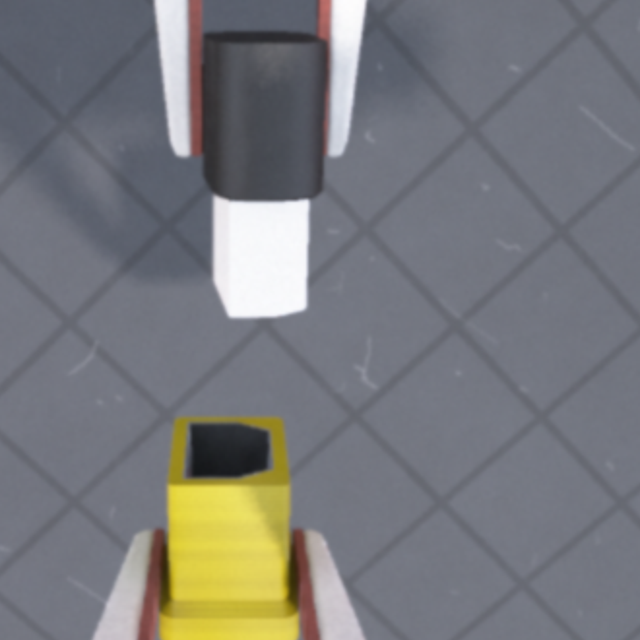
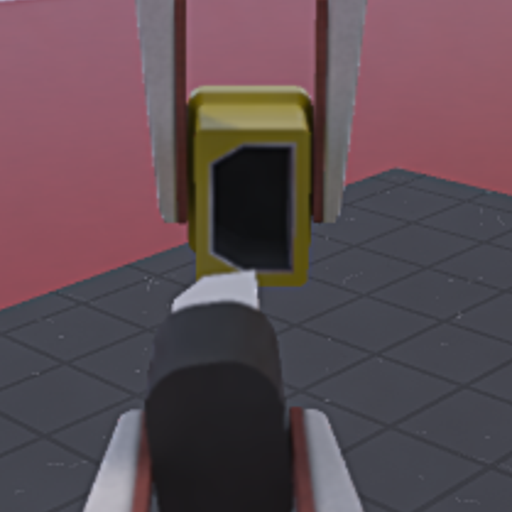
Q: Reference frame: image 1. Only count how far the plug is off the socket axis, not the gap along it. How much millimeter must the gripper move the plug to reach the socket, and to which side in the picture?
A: 3.9 mm to the left
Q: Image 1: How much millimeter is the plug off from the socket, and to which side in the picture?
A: 3.9 mm to the right
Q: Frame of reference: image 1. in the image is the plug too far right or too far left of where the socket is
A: too far right
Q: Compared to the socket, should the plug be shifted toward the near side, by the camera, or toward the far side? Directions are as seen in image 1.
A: Toward the near side, 12.2 mm.
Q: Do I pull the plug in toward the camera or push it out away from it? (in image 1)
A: Pull it in toward the camera, 12.2 mm.
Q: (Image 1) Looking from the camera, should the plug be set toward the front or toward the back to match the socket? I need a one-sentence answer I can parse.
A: It should be set toward the front.
